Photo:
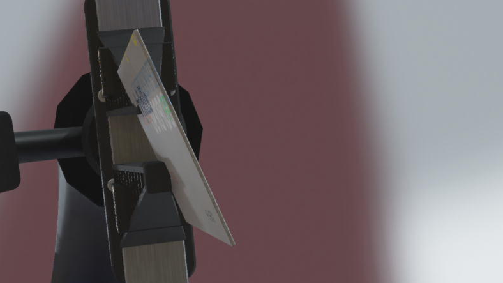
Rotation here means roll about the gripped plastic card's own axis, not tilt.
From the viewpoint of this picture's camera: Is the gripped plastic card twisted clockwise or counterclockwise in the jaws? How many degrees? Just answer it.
19 deg counterclockwise

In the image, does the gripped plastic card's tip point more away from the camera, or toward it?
Toward
